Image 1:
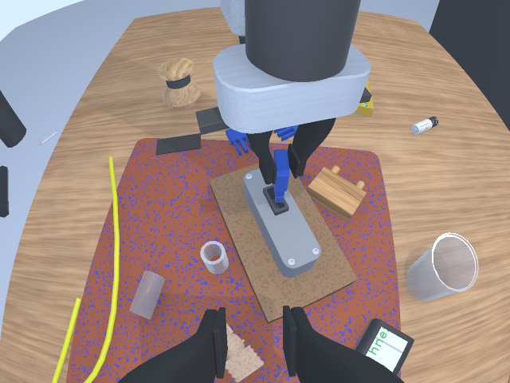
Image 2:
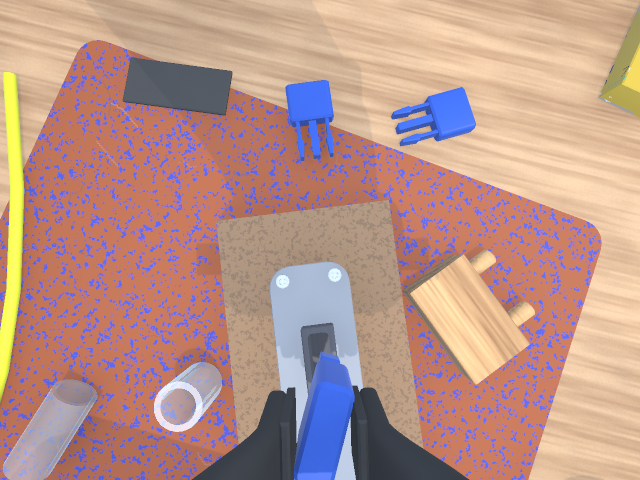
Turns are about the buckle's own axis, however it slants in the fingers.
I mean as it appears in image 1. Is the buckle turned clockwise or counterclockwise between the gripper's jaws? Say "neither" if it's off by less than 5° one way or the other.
Clockwise
